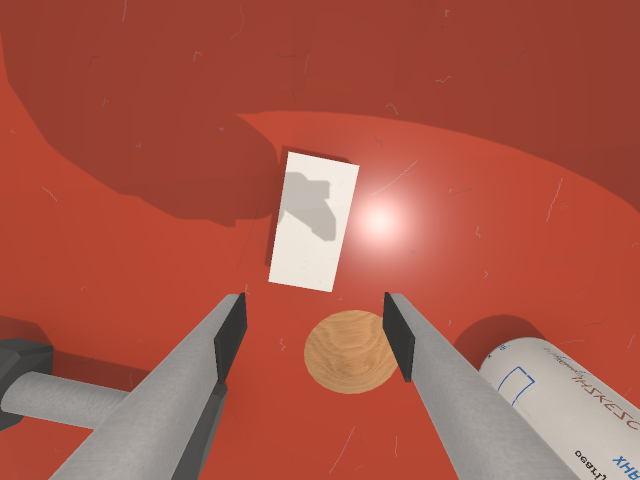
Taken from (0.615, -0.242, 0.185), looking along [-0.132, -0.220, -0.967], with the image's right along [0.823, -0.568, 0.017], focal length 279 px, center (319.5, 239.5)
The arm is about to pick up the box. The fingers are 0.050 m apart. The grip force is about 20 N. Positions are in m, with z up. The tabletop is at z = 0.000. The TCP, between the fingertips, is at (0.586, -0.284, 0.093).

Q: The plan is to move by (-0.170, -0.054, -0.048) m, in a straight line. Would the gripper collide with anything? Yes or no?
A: Yes
